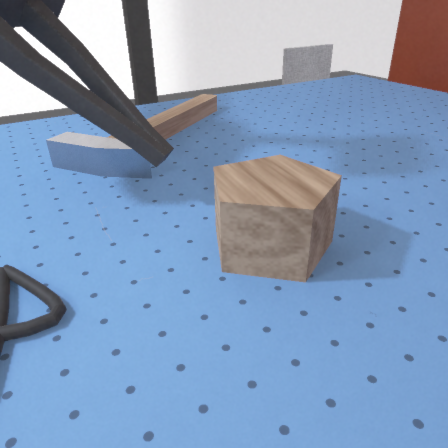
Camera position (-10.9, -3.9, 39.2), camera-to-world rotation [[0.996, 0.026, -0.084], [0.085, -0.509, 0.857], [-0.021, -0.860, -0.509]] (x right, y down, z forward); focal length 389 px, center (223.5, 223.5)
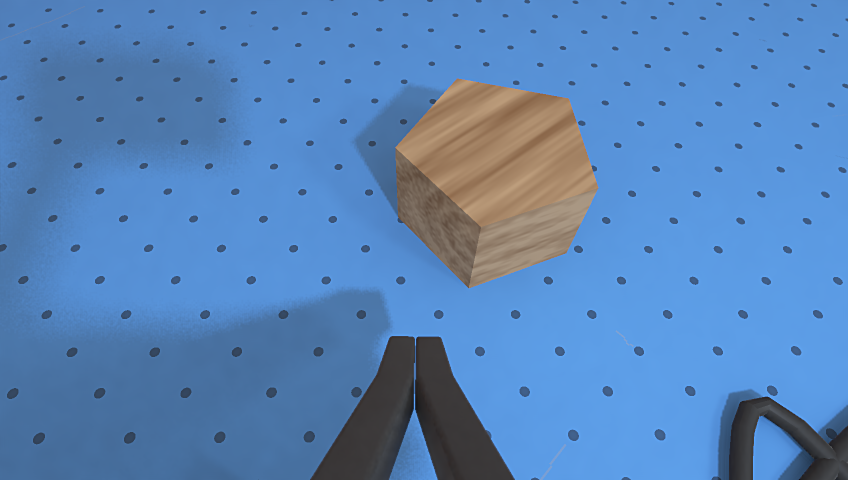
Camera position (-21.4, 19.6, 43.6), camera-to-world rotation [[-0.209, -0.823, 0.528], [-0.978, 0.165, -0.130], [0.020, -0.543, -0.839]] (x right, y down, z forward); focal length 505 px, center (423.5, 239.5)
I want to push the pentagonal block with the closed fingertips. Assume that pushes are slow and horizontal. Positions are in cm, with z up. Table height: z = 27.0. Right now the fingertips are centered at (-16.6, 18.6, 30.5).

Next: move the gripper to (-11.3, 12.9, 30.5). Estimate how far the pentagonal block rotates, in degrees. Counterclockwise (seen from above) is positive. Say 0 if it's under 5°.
25
